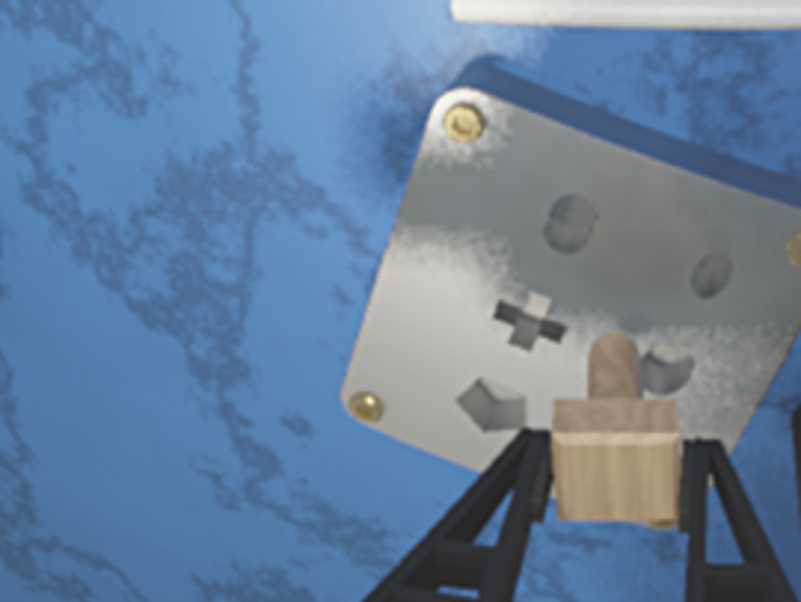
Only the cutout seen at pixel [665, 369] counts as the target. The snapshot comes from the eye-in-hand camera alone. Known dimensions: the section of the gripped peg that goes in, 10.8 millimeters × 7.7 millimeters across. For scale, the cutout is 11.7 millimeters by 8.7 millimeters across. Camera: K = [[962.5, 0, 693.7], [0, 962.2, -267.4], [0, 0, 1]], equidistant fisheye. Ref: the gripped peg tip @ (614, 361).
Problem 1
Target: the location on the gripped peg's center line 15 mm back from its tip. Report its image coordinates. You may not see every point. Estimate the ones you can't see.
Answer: (615, 418)
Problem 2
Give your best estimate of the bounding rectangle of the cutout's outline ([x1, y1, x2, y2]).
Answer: [637, 343, 693, 395]
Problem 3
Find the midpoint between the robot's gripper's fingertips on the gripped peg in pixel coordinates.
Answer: (621, 446)
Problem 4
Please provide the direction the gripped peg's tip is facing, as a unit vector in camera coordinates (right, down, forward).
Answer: [-0.09, 0.07, 0.99]
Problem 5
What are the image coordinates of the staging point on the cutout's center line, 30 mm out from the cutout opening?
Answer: (652, 489)
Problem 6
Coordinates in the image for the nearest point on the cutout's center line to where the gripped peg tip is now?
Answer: (660, 415)
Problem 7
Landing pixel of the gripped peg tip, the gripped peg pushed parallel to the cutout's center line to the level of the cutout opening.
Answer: (623, 317)
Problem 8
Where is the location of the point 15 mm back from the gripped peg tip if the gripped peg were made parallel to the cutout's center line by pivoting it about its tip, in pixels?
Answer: (602, 421)
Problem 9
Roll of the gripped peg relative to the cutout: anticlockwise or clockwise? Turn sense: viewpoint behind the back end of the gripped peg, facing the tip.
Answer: Anticlockwise
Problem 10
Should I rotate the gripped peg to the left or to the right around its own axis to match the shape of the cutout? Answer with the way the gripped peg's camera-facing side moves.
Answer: Right
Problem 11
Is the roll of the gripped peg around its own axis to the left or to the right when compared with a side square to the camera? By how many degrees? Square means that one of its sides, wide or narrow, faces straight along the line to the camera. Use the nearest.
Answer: 0.1° left
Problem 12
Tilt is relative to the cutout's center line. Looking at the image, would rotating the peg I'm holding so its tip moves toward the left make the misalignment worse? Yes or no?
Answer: Yes
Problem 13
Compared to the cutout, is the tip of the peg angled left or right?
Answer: Left.
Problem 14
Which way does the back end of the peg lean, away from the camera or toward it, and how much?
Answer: Toward the camera, 3.4 degrees.
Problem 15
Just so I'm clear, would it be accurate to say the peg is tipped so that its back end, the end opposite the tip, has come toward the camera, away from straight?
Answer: Yes
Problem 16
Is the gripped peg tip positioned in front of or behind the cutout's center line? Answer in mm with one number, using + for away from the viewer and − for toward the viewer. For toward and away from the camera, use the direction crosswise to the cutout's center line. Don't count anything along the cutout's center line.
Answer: -9.6
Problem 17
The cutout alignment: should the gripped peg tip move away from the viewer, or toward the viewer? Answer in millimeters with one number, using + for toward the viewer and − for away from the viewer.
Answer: -9.6
